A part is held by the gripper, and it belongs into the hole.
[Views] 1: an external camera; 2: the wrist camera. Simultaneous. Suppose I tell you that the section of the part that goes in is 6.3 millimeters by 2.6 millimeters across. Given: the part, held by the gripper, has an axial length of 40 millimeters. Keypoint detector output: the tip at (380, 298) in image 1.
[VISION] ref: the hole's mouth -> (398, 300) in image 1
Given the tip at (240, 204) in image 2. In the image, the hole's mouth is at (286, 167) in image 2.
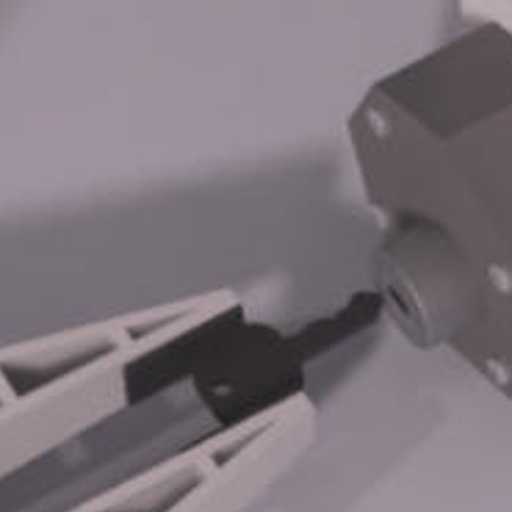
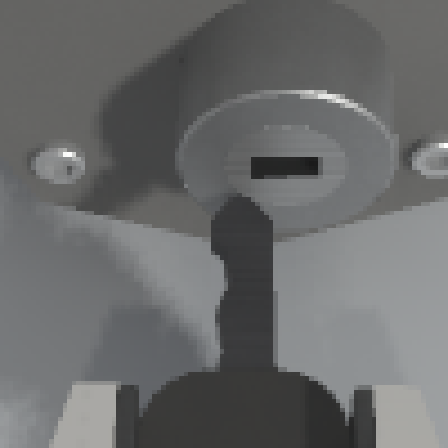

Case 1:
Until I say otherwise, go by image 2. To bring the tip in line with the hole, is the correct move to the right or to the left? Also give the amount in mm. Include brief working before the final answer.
Tip at (240, 204), hole at (286, 167)
Gap along the axis ≈ 1.2 mm
Pushed straight in, it lands at (240, 196)
Its miss has a component of 45.7 px to the left
Scale that way ≈ 9.84 px/mm
Offset = 45.7 / 9.84 = 4.6 mm
Answer: 4.6 mm right
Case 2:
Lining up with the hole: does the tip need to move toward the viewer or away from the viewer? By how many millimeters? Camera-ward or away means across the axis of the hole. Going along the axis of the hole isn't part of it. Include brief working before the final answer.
Image 2: tip at (240, 204), hole at (286, 167)
Image 1: tip at (380, 298), hole at (398, 300)
Let g be the gap along the axis, d the offset away from image 2's camera, and s the offset to the right in image 2
s ≈ -4.6 mm
In image 2 it looks 3.8 mm out along the axis: 0.77 g + 0.64 d + 0.01 s = 3.8
In image 1 it looks 2.9 mm out along the axis: 0.96 g + 0.25 d - 0.13 s = 2.9
Solving: g = 1.2 mm, d = 4.5 mm
Answer: 4.5 mm toward
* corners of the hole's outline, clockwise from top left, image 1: (388, 283), (408, 309), (408, 318), (389, 292)
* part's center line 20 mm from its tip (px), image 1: (294, 348)
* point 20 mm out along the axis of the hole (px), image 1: (310, 349)
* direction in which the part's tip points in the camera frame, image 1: [0.83, -0.45, 0.32]
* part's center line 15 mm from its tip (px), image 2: (242, 326)
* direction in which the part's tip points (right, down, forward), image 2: [0.02, -0.82, 0.58]
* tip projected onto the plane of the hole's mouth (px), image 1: (385, 296)
